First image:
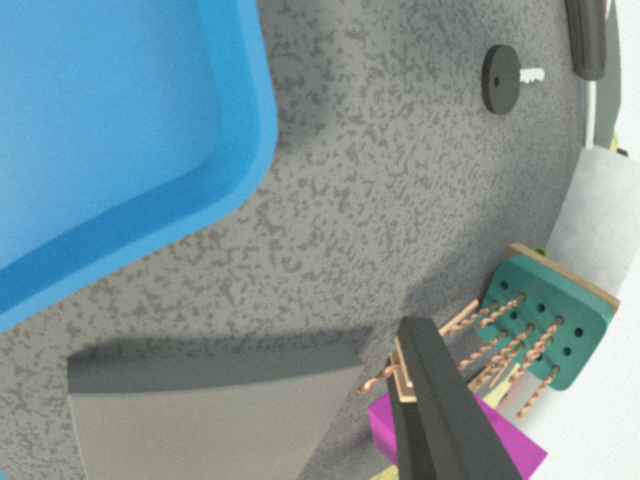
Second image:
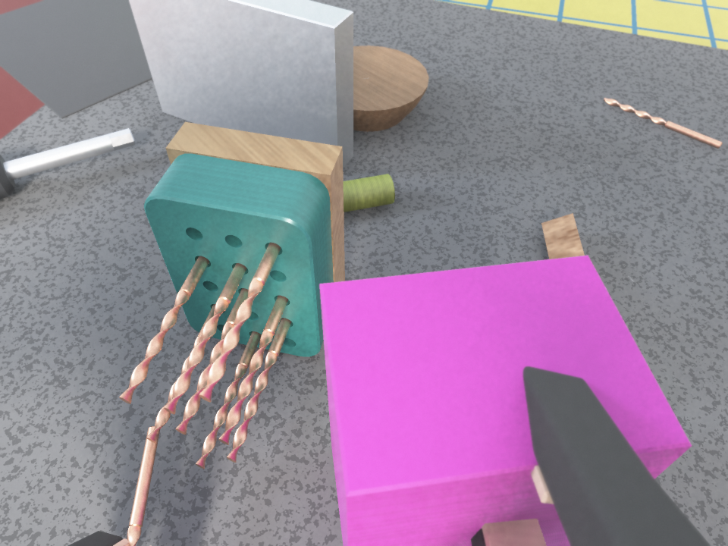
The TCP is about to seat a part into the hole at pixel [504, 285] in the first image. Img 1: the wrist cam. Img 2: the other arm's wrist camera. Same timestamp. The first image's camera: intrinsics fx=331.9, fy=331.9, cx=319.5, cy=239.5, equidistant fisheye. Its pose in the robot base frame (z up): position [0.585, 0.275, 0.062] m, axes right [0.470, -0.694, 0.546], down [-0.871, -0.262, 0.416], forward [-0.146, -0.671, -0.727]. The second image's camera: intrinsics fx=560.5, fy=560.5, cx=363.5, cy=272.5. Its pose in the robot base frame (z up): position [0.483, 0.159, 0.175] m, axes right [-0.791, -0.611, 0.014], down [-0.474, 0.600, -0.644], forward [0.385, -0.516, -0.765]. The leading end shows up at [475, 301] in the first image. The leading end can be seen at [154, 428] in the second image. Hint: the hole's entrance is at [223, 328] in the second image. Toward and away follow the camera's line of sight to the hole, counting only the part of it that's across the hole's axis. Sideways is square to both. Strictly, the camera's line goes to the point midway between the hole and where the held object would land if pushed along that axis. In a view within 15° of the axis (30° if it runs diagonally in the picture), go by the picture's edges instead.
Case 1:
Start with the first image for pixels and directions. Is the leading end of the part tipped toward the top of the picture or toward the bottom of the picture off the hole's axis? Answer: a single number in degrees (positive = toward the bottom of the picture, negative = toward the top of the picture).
-9.9
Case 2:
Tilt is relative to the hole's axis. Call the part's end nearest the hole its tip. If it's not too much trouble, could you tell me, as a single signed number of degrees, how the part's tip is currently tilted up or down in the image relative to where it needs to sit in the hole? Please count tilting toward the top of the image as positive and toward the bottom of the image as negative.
+9.9°
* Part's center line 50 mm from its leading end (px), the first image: [388, 371]
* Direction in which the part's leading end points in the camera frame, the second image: [-0.06, -0.76, 0.65]
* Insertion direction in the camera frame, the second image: [0.23, -0.74, 0.63]
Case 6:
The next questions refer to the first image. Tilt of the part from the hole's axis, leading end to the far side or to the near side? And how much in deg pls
Near side, 13.7°
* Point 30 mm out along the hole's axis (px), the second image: [187, 405]
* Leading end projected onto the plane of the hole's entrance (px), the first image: [512, 280]
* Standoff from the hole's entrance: 40.6 mm
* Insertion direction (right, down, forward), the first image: [0.83, -0.12, 0.55]
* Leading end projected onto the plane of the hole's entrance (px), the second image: [208, 320]
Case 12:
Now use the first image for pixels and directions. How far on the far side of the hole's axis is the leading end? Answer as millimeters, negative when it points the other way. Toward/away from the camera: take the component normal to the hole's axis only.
-6.0
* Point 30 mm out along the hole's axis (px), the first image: [476, 300]
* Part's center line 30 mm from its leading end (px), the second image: [134, 534]
